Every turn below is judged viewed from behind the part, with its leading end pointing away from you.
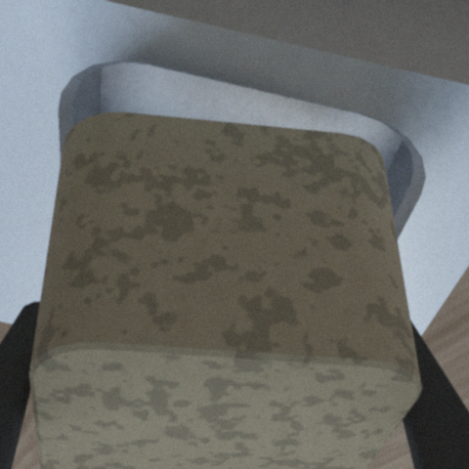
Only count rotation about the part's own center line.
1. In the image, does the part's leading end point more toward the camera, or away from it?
Away

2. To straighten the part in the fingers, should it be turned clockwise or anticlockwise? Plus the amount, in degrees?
Anticlockwise, 7.4°
